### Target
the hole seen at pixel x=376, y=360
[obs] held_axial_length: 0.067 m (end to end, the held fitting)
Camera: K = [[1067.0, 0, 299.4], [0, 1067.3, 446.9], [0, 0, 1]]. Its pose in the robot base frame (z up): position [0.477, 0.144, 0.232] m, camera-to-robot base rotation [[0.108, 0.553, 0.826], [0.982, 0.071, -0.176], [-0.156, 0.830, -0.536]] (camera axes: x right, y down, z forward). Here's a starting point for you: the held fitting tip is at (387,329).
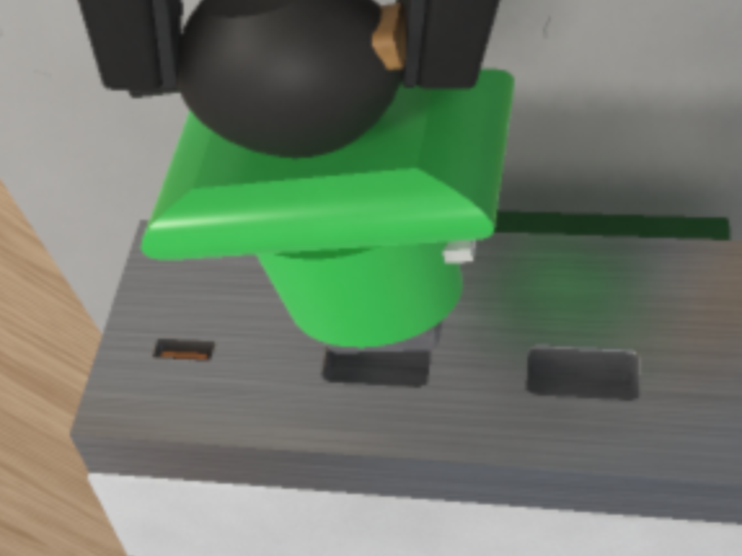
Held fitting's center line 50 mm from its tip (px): (300,100)
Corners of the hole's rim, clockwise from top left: (328,335), (432,340), (427,387), (320,380)
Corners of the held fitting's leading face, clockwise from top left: (341,309), (444,305), (437,350), (331,353)
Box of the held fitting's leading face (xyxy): [331, 305, 444, 353]
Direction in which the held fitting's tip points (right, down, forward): [0.30, 0.54, 0.79]
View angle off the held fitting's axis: 42°
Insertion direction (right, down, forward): [0.11, 0.55, 0.83]
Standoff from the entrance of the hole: 0.028 m
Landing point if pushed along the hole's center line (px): (393,421)
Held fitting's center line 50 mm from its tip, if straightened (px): (372,90)
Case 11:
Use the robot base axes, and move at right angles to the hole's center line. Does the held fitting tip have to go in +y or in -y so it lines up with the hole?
-y
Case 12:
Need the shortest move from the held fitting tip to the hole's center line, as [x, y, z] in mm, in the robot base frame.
[0.0, -5.0, -14.6]
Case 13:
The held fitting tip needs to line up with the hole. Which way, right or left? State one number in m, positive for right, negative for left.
-0.002
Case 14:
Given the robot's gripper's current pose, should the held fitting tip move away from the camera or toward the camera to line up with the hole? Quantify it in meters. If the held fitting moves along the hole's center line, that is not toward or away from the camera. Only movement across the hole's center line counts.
Away, 0.015 m
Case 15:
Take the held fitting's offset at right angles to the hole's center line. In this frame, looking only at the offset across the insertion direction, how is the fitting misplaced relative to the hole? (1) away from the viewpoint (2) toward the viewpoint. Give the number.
2
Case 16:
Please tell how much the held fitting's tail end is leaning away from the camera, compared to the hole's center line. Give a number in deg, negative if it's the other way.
+1
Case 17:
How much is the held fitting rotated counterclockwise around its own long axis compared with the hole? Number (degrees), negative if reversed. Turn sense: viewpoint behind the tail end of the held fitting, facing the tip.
-3
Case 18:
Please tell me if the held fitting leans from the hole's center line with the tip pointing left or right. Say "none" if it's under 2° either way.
Right
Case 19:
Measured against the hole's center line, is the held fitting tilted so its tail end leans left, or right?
Left
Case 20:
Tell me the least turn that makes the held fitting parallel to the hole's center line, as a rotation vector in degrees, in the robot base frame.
[0, -1, -11]
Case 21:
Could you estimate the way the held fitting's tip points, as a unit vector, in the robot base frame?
[0.98, 0.20, -0.02]
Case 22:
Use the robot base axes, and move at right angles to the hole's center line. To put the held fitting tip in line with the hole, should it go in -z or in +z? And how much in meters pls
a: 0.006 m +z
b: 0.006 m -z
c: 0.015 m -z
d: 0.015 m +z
c
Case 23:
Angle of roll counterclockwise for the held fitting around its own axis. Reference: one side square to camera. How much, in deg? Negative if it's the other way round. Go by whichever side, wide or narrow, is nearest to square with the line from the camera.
-25
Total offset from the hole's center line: 0.015 m
